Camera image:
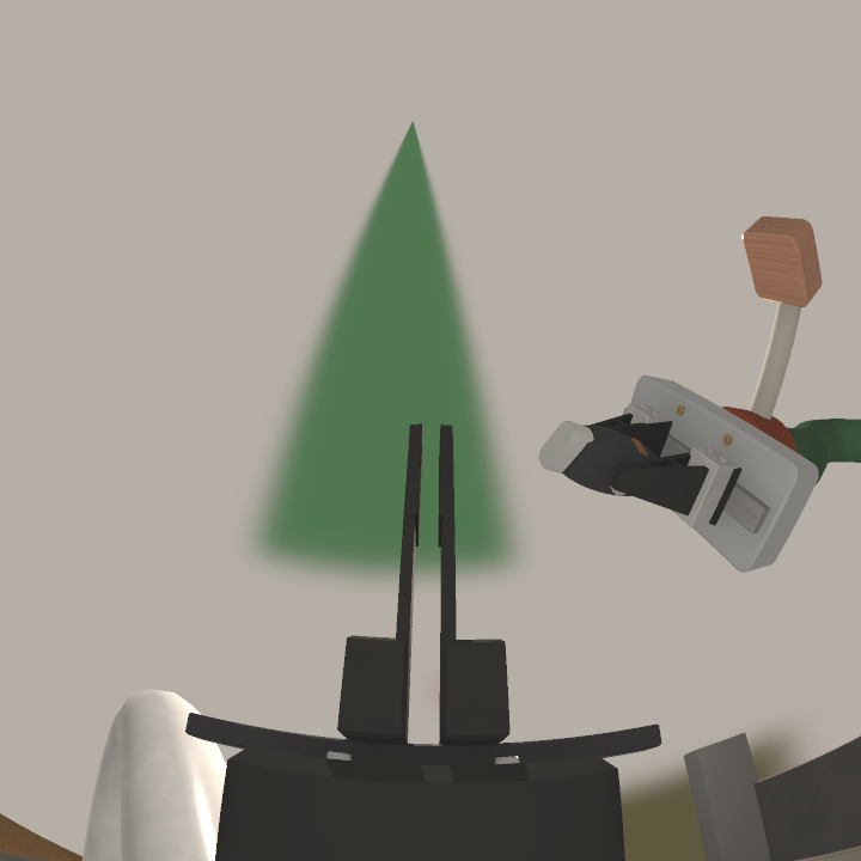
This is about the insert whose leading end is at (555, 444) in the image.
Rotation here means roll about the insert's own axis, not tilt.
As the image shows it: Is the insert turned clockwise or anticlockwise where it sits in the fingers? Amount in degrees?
Clockwise, 17.2°
